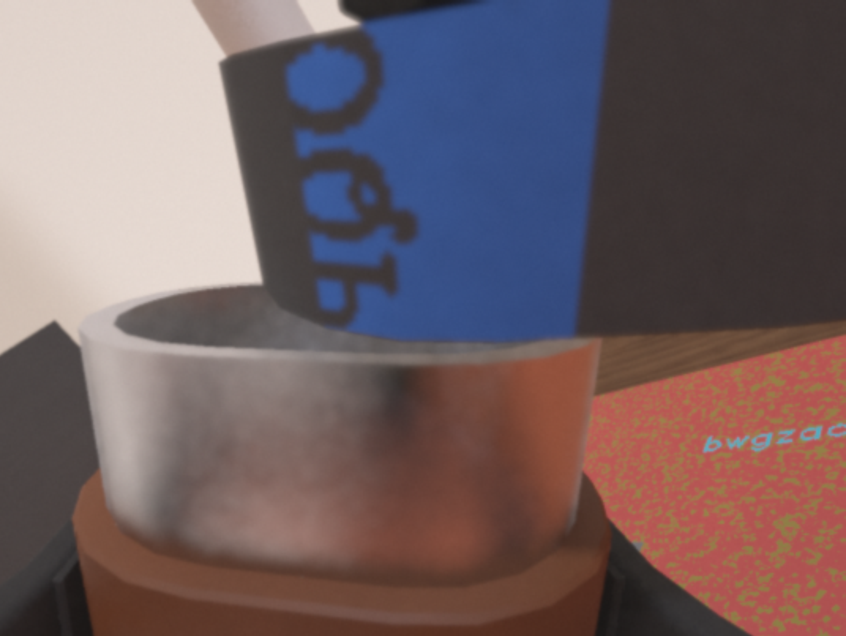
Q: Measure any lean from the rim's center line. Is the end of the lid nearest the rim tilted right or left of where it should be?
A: right
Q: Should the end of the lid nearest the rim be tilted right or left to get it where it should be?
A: left
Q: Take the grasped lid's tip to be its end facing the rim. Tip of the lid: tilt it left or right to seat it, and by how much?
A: Left by 4°
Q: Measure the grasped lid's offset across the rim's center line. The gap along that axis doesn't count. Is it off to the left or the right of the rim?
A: right
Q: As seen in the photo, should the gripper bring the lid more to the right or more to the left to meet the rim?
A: It should bring it more to the left.
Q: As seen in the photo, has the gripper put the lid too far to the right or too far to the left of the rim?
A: It has put it too far to the right.
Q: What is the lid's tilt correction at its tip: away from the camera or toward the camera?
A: The tip needs 12° toward the camera.
